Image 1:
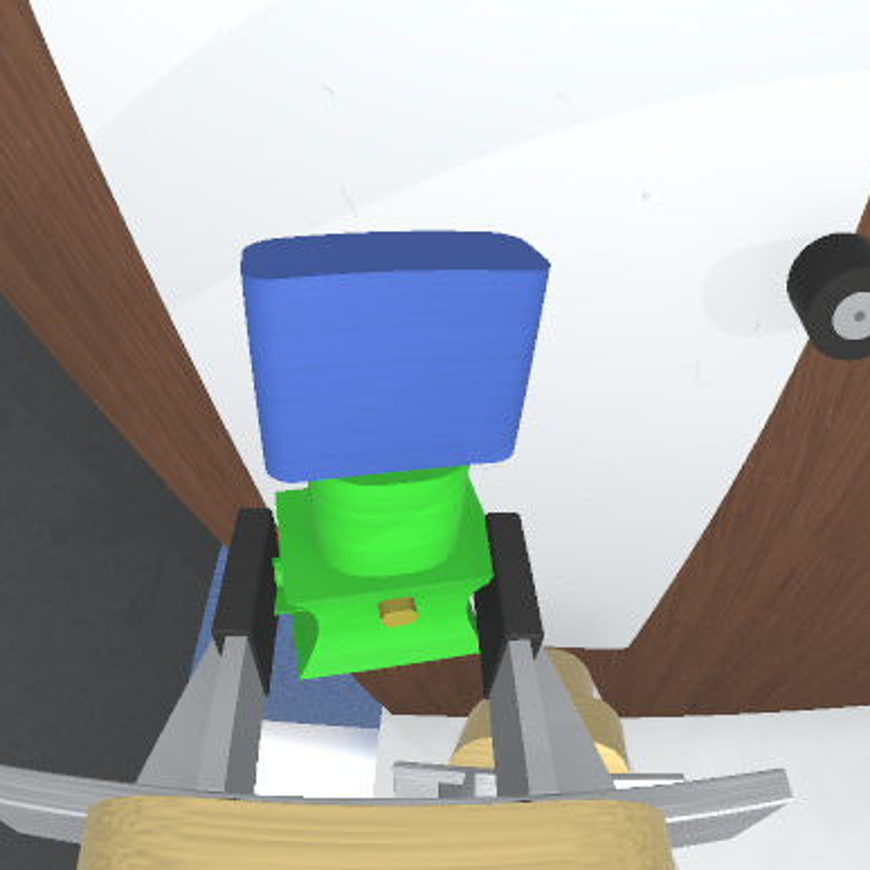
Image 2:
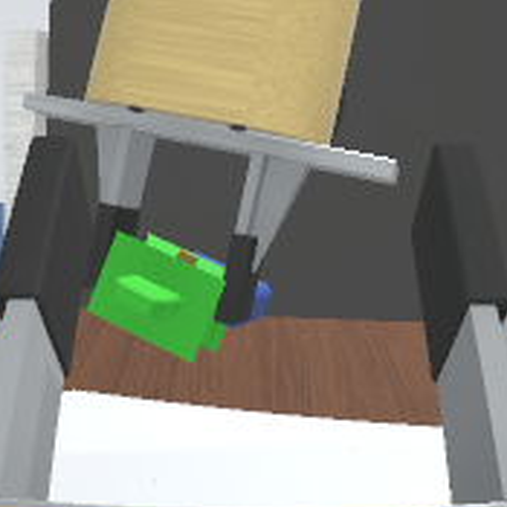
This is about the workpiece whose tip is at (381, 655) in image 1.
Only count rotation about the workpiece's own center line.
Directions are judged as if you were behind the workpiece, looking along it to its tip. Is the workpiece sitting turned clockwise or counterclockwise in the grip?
counterclockwise
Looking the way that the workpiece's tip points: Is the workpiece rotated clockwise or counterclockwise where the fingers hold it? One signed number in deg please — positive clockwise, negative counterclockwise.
-11
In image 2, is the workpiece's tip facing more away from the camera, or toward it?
toward
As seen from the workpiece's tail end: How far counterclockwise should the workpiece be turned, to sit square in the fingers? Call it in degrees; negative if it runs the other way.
-11
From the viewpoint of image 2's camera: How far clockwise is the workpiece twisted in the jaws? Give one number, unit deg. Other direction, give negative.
11
